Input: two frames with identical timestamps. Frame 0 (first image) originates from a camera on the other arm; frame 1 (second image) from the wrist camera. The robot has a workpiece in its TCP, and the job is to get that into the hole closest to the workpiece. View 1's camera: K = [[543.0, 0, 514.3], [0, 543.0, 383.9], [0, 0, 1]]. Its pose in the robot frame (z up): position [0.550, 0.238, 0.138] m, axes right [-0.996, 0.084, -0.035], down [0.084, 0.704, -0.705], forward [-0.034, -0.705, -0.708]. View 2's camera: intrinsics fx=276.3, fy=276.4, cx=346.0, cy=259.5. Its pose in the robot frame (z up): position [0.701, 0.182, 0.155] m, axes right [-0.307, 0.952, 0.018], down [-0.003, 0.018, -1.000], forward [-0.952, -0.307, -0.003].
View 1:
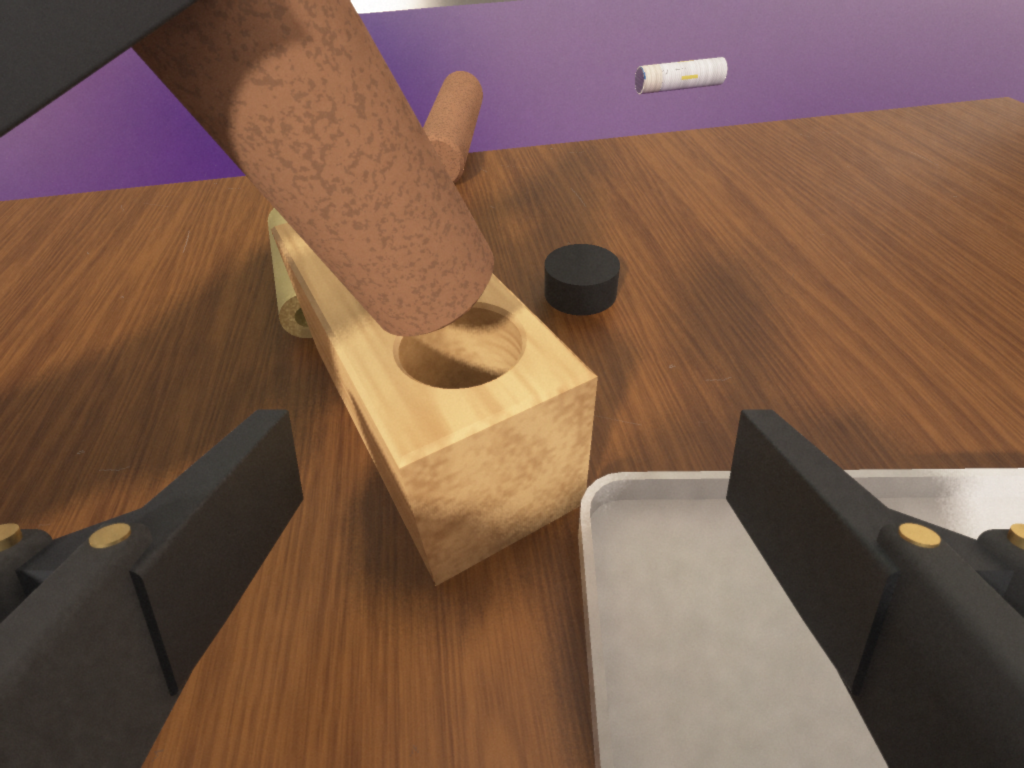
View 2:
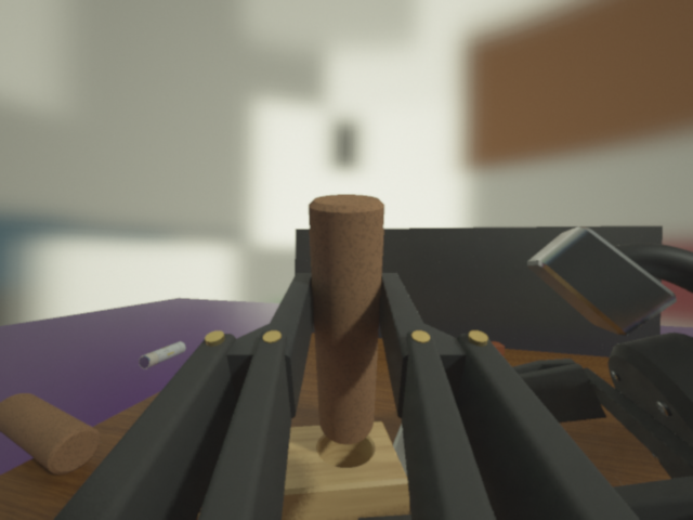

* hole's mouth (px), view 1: [460, 341]
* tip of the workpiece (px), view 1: [437, 289]
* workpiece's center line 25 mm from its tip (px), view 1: [370, 196]
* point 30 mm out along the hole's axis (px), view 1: [444, 227]
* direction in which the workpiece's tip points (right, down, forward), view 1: [0.38, 0.55, 0.74]
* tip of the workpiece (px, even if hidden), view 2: [346, 420]
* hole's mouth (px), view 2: [345, 445]
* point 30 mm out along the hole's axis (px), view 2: [346, 390]
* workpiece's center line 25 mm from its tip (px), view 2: [346, 384]
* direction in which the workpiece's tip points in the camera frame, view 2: [0.00, 0.93, 0.38]
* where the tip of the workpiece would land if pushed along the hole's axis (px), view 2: [346, 450]
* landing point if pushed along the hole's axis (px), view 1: [446, 345]
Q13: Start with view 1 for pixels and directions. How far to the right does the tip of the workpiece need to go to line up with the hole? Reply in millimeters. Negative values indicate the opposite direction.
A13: 3.4
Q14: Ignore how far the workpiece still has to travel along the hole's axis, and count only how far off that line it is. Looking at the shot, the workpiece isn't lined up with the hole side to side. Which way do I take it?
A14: Right
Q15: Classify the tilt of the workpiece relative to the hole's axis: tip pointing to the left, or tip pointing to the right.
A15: right
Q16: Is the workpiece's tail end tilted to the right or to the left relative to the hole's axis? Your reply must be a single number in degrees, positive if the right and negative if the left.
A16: -22
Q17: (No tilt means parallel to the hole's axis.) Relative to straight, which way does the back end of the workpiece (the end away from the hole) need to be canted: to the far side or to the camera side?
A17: Far side
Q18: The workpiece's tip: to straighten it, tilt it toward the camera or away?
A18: Toward, by 4°.
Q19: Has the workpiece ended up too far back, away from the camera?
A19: No
